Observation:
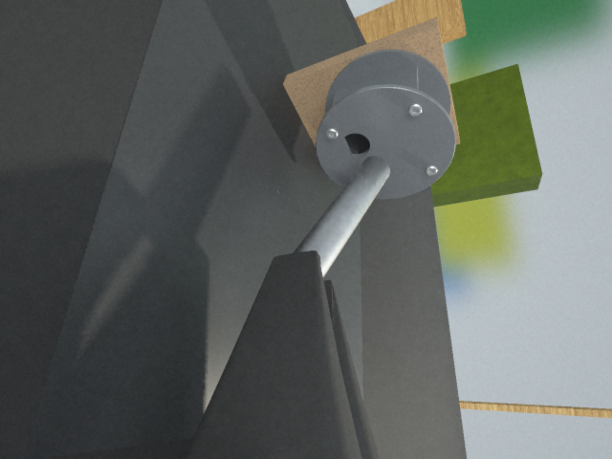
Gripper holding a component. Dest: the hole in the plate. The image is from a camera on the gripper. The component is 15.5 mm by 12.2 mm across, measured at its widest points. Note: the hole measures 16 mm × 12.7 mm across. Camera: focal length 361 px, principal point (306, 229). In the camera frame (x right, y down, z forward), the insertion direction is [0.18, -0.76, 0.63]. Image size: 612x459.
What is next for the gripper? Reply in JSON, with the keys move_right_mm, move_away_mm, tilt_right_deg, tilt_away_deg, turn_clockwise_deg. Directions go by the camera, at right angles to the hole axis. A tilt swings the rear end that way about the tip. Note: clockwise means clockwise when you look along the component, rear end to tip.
{"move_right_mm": -12.5, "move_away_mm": -3.3, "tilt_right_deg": 18, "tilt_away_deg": 8, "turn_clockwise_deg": -10}
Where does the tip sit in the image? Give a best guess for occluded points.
(376, 168)
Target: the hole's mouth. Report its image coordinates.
(355, 145)
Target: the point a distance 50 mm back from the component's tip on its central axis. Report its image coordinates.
(337, 223)
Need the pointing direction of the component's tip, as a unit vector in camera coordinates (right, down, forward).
[0.47, -0.59, 0.65]
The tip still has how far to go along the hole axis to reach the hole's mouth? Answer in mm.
13.5 mm
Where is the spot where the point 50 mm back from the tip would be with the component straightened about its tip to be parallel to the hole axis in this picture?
(369, 241)
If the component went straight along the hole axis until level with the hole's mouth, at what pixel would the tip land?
(377, 152)
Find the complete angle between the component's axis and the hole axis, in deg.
19.3 deg
